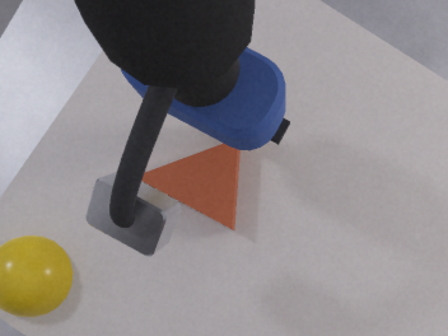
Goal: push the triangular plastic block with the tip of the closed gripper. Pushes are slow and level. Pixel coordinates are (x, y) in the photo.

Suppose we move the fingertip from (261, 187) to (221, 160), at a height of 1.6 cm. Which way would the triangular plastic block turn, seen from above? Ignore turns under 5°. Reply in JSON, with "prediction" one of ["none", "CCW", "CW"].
{"prediction": "CCW"}
